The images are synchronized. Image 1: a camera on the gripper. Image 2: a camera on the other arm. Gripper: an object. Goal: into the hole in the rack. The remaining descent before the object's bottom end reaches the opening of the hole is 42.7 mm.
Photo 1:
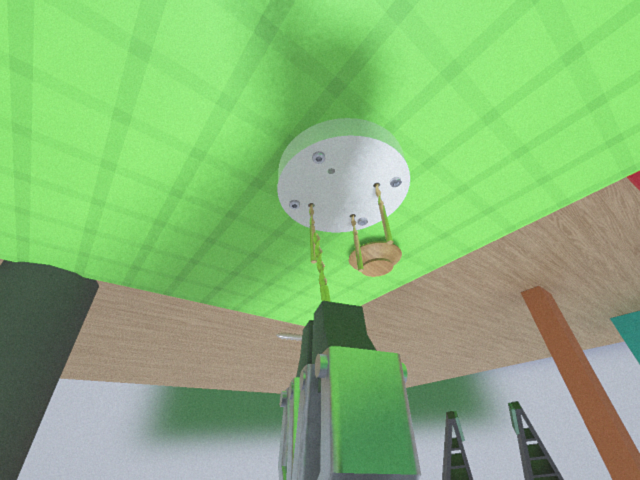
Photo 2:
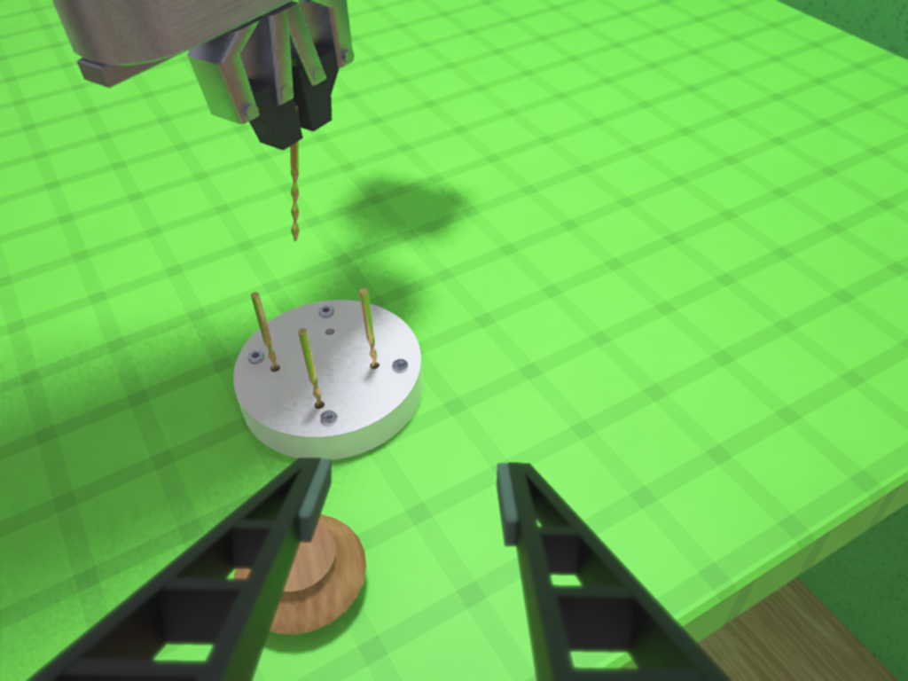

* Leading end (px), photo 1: (316, 234)
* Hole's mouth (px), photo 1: (331, 171)
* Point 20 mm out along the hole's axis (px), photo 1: (334, 199)
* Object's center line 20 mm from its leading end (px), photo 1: (321, 269)
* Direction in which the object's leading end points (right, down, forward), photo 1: [-0.11, -0.65, 0.75]
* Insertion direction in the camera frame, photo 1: [-0.05, -0.81, 0.58]
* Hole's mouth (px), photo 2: (330, 331)
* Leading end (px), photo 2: (295, 239)
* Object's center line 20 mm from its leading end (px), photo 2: (294, 190)
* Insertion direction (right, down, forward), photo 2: [0.03, 0.71, 0.71]
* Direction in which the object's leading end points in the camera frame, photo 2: [-0.11, 0.82, 0.56]
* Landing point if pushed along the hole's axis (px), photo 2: (312, 321)
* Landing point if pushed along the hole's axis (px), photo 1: (312, 167)
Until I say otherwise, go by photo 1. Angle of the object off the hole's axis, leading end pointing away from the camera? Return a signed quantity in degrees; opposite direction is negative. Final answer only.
13
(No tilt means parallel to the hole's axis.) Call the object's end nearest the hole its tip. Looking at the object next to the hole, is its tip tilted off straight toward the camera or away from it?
Its tip is tilted off away from the camera.
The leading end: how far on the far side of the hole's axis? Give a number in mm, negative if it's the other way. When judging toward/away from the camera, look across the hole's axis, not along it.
-4
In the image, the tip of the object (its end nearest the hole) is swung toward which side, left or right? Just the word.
left
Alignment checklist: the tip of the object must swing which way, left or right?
right
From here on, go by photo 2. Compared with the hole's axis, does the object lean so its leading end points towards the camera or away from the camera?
Towards
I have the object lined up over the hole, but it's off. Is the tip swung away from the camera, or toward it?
Toward the camera.
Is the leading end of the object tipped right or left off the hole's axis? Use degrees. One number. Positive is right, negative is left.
-10
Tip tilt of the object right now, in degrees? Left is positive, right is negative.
+10°
